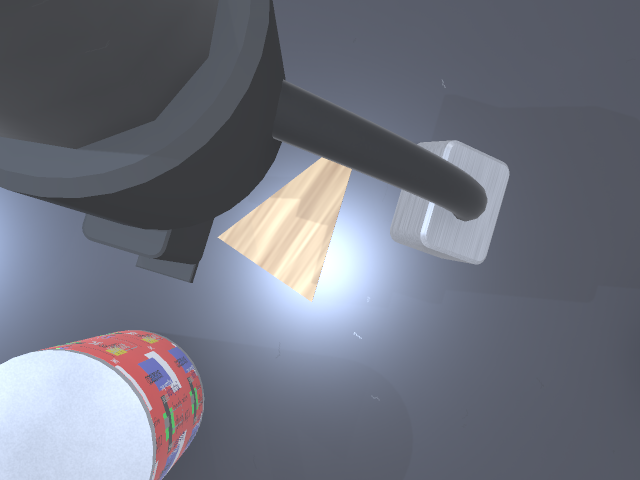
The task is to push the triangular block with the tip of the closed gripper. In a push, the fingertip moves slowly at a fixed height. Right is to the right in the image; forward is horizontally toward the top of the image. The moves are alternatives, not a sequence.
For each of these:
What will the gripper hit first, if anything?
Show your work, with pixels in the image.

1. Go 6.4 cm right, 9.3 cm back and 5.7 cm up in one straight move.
Path of the gripper's tip: (234, 187) to (367, 388)
Height above the table: 1.3 cm to 7.0 cm
After 1.3 cm, a finger hits the triangular block at (251, 220).
Answer: The triangular block

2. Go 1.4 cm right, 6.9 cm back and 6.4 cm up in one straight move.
Path of the gripper's tip: (234, 187) to (249, 332)
Height above the table: 1.3 cm to 7.7 cm
After 1.8 cm, a finger hits the triangular block at (241, 225).
Answer: The triangular block

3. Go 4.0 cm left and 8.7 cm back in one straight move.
Path of the gripper's tip: (234, 187) to (152, 359)
Height above the table: 1.3 cm to 1.3 cm
After 3.7 cm, the body of the gripper hits the can at (95, 357).
Answer: The can
